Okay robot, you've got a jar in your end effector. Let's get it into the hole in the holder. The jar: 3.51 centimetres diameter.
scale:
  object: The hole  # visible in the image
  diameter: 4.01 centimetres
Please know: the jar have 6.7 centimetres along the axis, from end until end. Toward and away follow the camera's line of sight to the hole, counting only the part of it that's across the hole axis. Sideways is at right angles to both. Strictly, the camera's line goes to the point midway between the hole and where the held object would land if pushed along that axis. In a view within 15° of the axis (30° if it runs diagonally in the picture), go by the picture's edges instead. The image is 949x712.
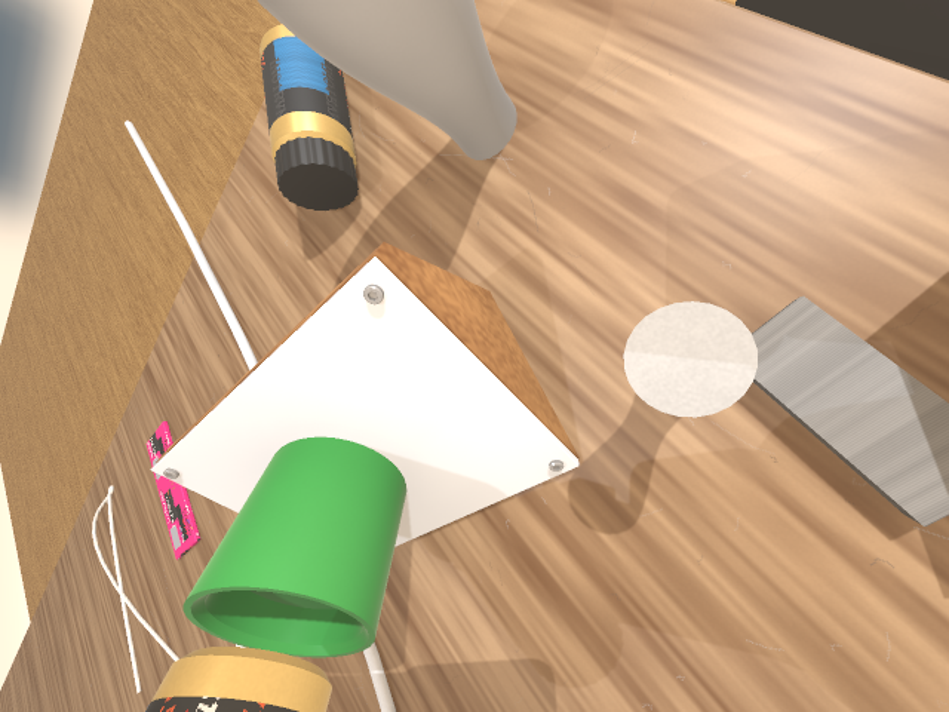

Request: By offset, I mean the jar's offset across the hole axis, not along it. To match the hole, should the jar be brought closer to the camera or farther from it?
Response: Farther
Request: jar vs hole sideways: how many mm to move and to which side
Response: 2 mm, right
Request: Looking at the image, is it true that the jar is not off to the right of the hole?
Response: Yes
